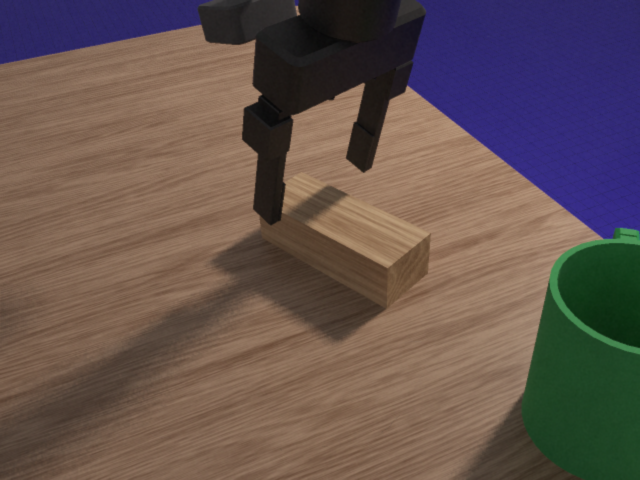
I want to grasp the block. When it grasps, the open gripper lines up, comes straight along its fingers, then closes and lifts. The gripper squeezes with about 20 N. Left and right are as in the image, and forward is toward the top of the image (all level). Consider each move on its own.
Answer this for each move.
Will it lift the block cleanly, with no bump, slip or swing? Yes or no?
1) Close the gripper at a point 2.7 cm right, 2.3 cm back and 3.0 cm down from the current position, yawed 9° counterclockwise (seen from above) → Yes
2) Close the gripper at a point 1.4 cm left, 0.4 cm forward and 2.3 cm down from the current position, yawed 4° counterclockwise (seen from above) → Yes
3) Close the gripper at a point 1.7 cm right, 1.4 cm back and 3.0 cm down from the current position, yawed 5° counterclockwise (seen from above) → Yes
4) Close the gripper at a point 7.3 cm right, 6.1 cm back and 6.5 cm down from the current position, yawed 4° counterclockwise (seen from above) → No
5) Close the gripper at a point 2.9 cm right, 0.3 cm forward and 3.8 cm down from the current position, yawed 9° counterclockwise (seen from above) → No
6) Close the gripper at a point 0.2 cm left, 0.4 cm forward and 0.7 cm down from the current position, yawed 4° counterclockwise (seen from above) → No
